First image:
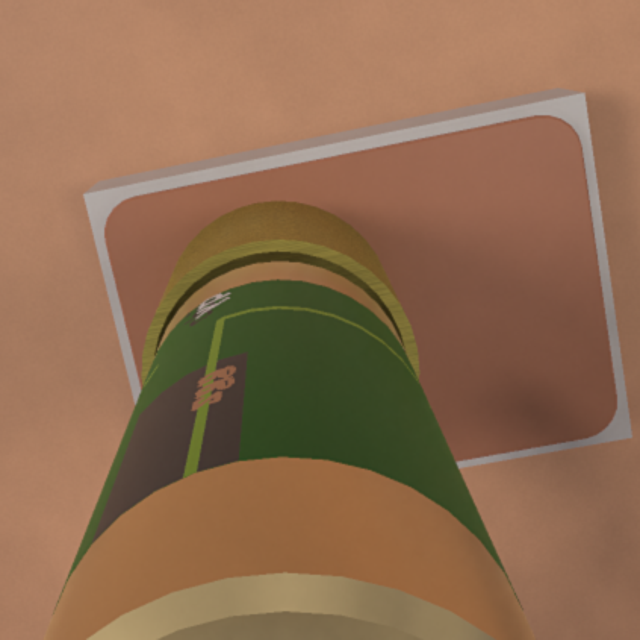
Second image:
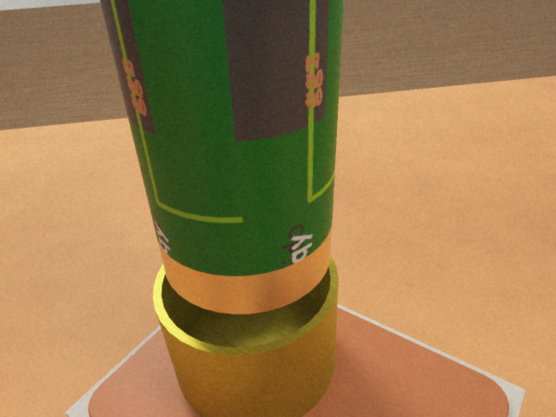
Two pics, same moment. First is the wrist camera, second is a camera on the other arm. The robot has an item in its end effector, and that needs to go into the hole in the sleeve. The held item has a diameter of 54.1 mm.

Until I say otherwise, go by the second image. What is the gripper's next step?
Move the item 1.5 mm left and 1.1 mm to the near side. Then push it straight in.
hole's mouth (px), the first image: (279, 374)
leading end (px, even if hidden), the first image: (280, 382)
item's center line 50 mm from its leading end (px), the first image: (283, 506)
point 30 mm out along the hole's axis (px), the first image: (281, 438)
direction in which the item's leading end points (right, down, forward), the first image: [0.02, -0.15, 0.99]
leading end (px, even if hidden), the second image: (248, 255)
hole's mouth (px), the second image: (246, 276)
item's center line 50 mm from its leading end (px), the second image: (235, 112)
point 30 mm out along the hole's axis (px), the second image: (237, 204)
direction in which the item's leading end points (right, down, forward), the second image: [0.03, 0.82, 0.57]
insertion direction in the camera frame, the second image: [0.05, 0.81, 0.59]
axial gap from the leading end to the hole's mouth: 8.4 mm
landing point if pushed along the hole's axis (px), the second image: (250, 273)
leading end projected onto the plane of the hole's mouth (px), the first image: (280, 367)

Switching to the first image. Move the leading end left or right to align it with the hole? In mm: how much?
left, 0.1 mm

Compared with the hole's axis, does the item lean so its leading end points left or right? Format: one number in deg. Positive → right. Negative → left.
0
